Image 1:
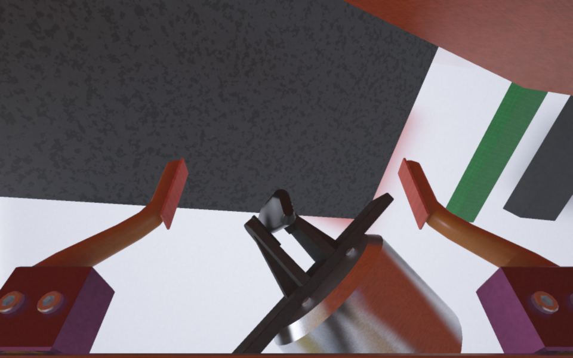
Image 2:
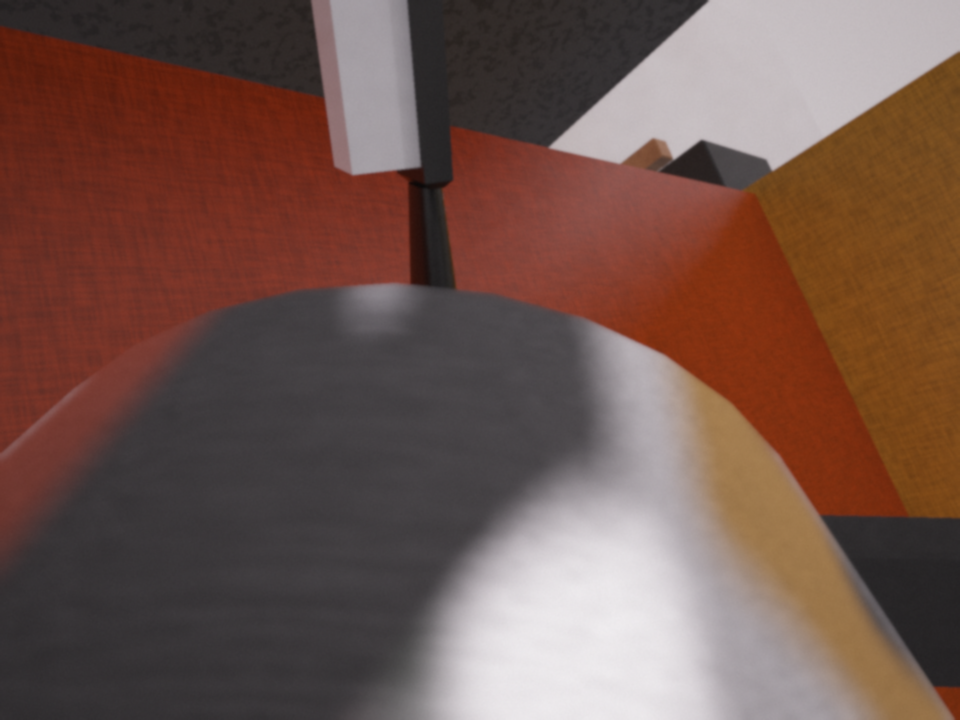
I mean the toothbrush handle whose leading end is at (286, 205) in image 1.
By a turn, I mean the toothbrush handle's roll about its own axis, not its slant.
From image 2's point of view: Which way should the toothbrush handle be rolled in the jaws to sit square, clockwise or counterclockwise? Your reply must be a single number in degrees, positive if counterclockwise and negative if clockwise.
-26
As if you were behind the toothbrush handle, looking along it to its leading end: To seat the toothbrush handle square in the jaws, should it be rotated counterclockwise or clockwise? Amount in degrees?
Clockwise, 26 degrees
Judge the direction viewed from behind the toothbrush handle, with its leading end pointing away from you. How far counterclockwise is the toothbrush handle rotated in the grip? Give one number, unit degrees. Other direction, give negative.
26
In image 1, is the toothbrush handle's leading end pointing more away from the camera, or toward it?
Toward
